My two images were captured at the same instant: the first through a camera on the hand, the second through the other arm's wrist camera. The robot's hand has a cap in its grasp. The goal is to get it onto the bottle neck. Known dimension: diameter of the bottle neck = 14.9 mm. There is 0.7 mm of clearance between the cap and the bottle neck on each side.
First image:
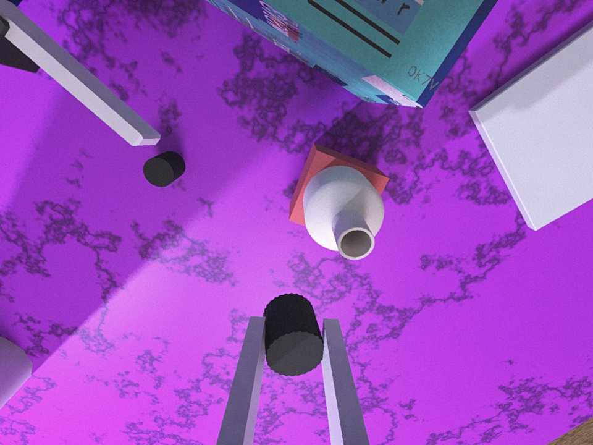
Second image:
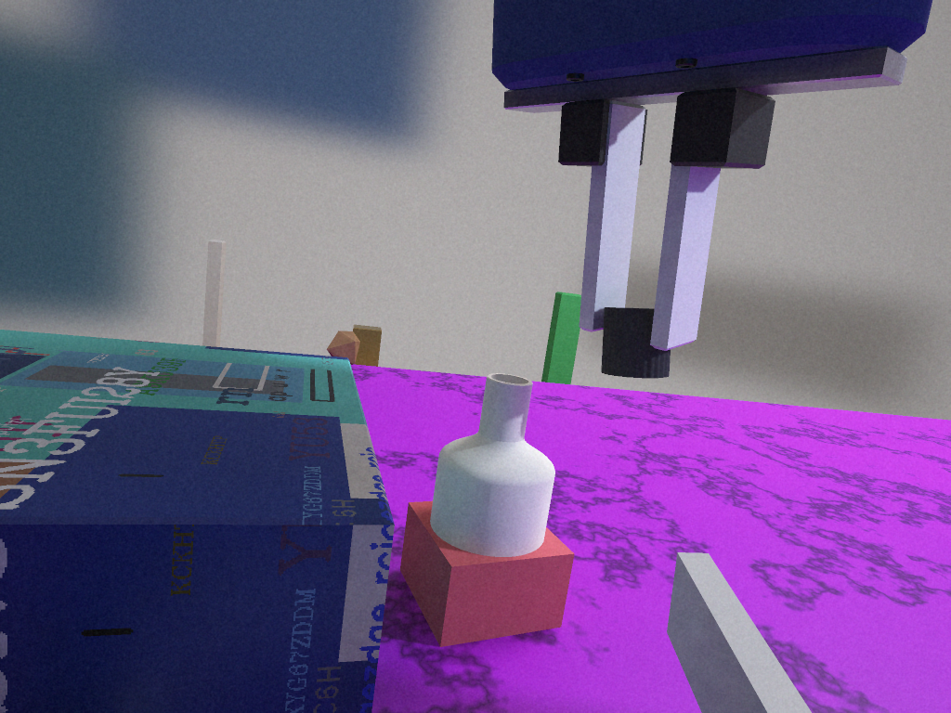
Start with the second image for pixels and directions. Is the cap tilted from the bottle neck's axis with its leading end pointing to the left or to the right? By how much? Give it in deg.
7.1° right
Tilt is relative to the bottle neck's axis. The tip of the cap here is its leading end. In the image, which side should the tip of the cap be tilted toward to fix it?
Left
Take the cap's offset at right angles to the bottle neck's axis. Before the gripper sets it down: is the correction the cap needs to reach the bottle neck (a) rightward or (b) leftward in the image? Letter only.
b
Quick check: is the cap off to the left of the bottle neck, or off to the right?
It's off to the right.
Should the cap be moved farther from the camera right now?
No
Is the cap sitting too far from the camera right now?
Yes
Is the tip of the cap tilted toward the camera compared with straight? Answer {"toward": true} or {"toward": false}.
{"toward": true}
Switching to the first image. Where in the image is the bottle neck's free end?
(355, 244)
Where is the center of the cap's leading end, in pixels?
(288, 314)
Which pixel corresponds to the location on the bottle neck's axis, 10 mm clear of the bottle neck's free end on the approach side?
(361, 257)
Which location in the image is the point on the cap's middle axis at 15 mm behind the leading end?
(293, 341)
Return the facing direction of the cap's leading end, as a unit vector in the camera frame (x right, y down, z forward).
[-0.14, -0.39, 0.91]
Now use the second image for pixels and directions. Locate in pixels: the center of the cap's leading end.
(634, 373)
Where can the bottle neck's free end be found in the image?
(509, 378)
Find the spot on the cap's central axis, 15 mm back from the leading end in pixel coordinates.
(637, 327)
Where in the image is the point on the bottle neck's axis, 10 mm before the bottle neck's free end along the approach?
(514, 348)
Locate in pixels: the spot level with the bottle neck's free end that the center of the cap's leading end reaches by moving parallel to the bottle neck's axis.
(630, 394)
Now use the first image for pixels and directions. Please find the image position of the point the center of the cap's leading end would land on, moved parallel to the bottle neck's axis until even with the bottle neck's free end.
(288, 302)
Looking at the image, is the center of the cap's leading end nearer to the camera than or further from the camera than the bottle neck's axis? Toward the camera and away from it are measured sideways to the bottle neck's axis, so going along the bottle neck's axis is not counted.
Further
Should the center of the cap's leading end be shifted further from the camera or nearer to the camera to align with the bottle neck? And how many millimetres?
24.3 mm nearer
